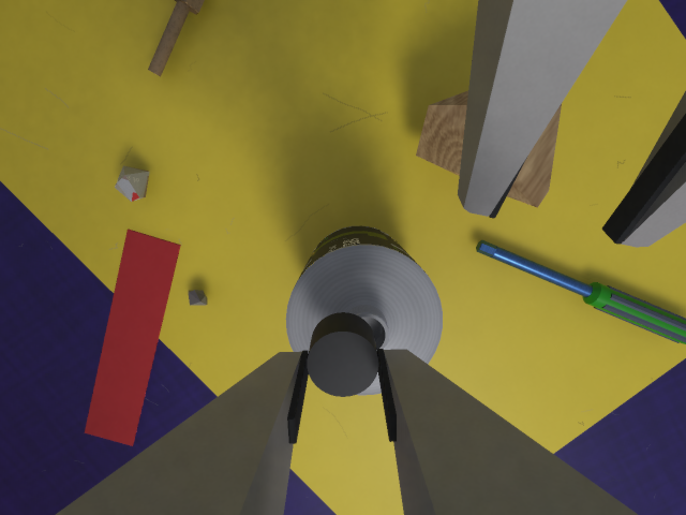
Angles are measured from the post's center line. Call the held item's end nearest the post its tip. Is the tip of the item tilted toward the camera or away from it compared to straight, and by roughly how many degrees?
Toward the camera, 3°
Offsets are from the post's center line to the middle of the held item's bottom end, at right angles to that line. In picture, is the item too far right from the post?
No
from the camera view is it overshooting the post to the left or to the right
to the left
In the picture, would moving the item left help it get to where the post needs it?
No
